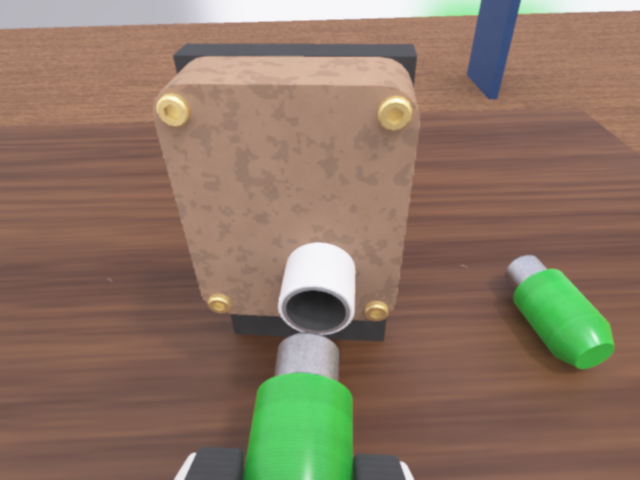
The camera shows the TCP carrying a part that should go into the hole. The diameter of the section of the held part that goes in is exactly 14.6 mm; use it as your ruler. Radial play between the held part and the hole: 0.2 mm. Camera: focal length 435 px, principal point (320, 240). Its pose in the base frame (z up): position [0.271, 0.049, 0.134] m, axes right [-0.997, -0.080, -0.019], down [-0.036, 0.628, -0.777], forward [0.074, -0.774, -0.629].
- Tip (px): (309, 344)
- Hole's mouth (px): (315, 311)
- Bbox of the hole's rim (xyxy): [285, 289, 345, 330]

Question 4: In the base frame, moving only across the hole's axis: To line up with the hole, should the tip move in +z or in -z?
+z

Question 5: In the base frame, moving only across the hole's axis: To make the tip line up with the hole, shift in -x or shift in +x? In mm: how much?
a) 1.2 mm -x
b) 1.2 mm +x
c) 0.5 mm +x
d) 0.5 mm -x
a
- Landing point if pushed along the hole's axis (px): (311, 324)
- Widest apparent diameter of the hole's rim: 61 px
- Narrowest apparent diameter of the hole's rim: 40 px
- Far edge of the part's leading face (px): (307, 356)

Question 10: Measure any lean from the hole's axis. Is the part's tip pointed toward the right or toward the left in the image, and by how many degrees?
Toward the left, 2°

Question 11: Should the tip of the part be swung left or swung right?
It should be swung right.

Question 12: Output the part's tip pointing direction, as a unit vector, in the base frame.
[0.03, -1.00, 0.05]
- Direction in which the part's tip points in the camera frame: [0.05, -0.67, 0.74]
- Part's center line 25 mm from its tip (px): (300, 450)

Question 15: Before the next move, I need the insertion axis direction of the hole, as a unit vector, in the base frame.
[0.00, -1.00, 0.00]
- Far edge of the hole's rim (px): (313, 330)
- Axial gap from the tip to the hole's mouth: 6.3 mm
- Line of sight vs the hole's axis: 49°

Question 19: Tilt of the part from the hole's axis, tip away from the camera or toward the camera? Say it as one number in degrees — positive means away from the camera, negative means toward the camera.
-3

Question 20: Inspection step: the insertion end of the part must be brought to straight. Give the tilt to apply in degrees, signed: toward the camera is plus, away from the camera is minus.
-3°

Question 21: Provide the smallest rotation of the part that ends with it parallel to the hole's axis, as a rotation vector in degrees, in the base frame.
[3, 0, -2]

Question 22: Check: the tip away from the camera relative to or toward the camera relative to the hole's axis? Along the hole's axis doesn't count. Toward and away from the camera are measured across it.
Away
